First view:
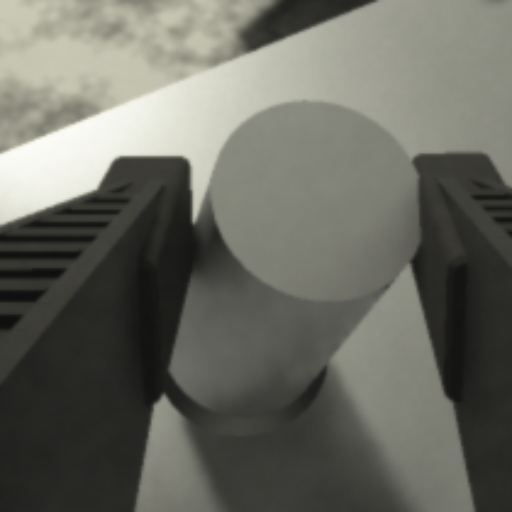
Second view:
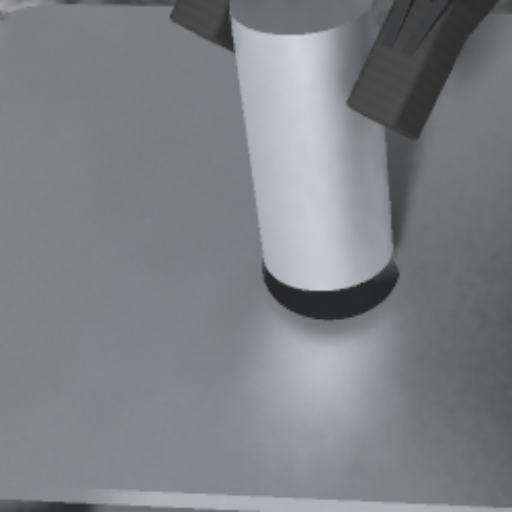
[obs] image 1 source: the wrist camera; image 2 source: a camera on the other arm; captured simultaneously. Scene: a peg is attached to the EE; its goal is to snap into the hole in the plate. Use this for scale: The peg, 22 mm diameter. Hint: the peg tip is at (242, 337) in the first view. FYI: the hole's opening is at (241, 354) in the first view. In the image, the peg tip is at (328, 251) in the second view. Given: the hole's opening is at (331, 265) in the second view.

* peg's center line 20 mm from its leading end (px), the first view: (270, 286)
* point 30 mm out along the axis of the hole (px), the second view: (325, 140)
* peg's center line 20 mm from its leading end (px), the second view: (317, 149)
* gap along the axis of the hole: 4.1 mm
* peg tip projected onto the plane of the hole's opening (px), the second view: (329, 267)
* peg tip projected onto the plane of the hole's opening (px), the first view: (242, 351)
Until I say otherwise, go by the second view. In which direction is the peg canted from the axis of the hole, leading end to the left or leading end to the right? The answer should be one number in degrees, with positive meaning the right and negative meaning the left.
3
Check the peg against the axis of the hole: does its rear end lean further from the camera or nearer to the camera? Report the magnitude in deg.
14° further
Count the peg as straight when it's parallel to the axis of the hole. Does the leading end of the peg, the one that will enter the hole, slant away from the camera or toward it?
toward
